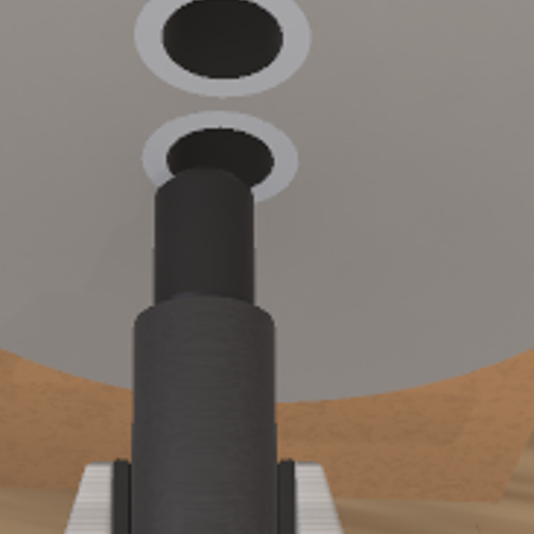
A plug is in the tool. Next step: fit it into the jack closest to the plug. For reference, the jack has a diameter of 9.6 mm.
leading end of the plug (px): [204, 185]
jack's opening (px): [220, 161]
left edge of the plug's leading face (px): [169, 185]
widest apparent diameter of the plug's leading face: 69 px
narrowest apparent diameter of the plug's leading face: 36 px
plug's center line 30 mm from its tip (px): [204, 500]
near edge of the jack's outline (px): [221, 127]
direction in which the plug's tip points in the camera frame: [0.00, -0.96, 0.28]
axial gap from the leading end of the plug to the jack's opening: 0.5 mm
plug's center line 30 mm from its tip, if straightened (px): [192, 488]
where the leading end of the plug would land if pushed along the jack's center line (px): [204, 181]
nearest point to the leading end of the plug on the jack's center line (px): [220, 165]

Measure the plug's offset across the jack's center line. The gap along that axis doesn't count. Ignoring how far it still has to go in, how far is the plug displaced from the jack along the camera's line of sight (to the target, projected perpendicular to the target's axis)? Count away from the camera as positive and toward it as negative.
+3.1 mm

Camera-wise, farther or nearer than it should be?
Farther

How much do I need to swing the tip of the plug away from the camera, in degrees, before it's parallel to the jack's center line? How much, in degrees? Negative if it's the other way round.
5

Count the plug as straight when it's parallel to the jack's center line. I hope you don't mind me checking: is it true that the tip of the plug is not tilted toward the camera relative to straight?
No
